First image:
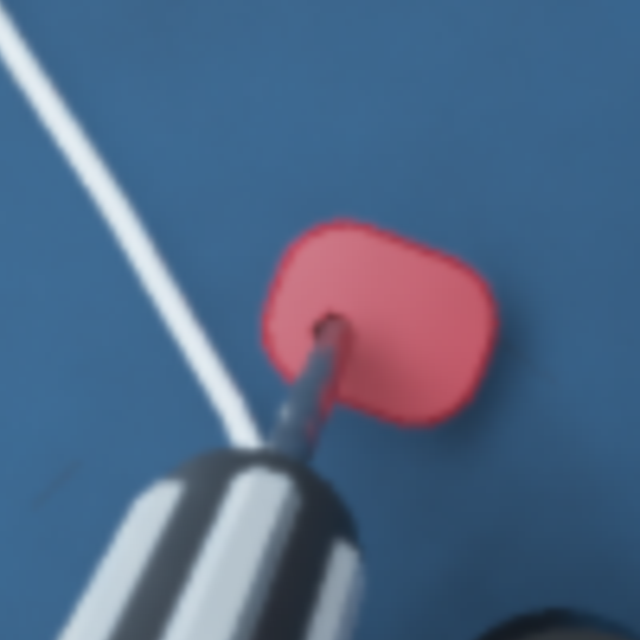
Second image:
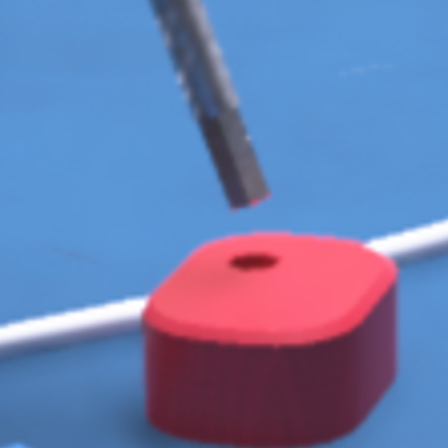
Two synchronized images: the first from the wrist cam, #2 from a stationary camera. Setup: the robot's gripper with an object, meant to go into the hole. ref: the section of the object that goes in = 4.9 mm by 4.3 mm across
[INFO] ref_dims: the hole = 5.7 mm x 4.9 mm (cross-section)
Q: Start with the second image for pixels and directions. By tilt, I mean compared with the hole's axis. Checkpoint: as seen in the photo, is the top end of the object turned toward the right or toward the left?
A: left
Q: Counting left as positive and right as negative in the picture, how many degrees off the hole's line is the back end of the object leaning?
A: 18.5°
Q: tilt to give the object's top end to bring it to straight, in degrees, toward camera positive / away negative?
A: +5.9°
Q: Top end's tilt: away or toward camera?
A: away
